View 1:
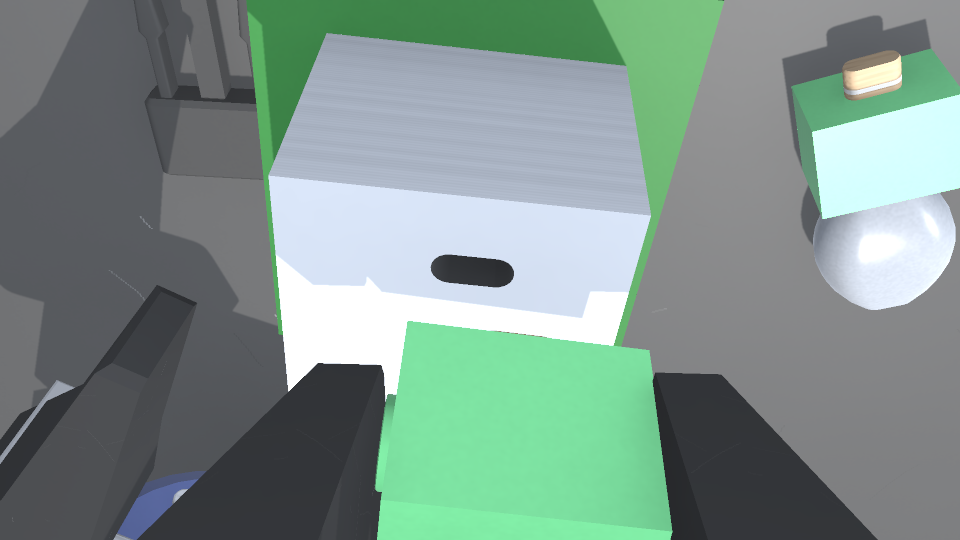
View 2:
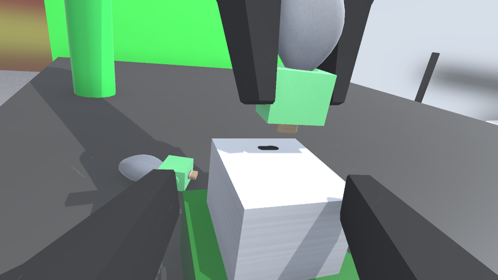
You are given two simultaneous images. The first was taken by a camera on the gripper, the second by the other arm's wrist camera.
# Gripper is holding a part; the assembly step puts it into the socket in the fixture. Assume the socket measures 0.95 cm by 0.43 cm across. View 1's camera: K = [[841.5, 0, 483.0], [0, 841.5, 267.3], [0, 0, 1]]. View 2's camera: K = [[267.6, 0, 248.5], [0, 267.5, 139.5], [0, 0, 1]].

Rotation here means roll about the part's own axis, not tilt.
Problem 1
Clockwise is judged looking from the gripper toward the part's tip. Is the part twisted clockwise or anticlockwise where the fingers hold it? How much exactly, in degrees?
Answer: 8° clockwise
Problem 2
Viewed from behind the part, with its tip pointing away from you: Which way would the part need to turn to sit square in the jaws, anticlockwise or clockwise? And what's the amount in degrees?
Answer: 8° anticlockwise
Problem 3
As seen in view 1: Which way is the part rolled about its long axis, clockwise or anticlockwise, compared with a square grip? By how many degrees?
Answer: 8° clockwise
